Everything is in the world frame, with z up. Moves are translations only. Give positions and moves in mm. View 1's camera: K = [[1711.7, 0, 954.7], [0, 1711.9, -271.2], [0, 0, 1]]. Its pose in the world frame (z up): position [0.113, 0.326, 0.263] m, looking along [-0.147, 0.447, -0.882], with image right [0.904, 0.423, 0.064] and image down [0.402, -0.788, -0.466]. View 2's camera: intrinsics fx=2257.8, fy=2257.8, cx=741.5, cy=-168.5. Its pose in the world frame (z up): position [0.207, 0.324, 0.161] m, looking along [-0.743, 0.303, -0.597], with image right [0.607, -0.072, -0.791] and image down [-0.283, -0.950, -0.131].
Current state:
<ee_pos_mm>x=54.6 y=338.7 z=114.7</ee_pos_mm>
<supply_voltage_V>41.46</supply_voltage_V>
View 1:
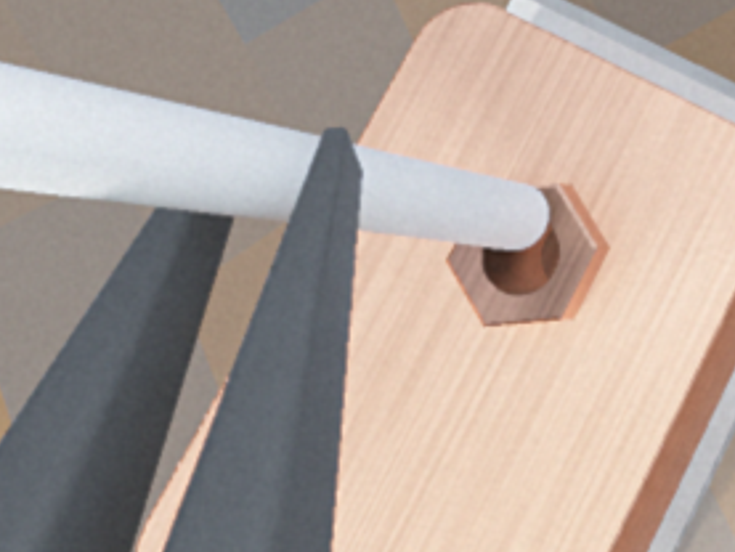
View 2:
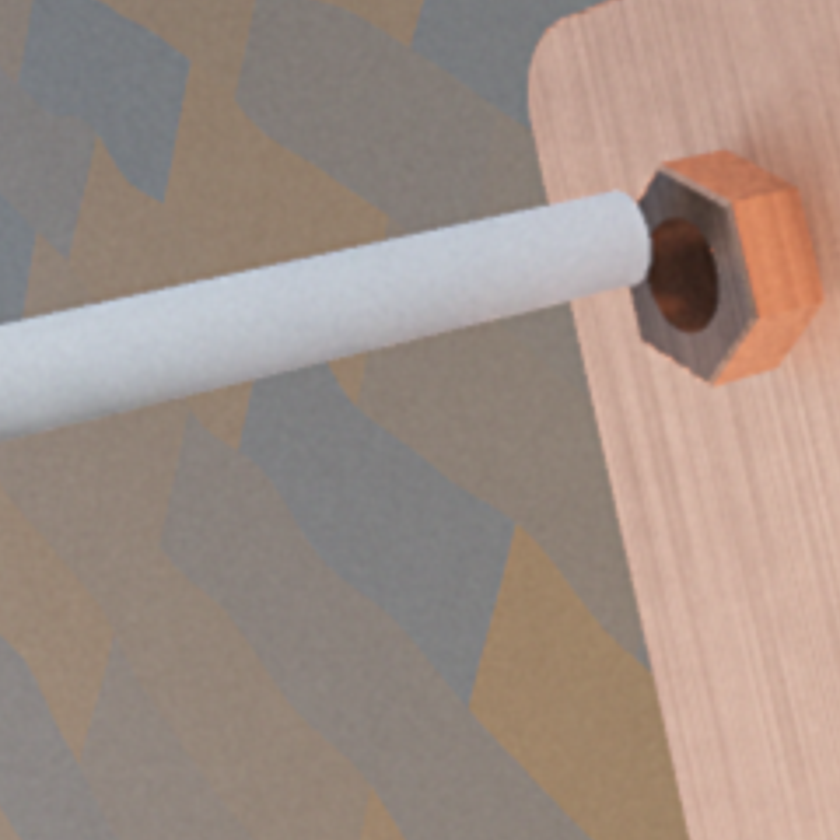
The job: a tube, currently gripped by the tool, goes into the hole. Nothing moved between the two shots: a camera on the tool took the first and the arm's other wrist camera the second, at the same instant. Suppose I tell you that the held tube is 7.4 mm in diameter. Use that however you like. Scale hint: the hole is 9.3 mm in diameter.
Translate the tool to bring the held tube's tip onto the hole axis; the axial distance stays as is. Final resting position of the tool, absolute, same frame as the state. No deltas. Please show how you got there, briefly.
Now at x=54.6 y=338.7 z=114.7
Move by x=1.6 y=-3.8 z=-0.8
x: 54.6 + 1.6 = 56.2
y: 338.7 - 3.8 = 334.9
z: 114.7 - 0.8 = 113.9
Final answer: x=56.2 y=334.9 z=113.9
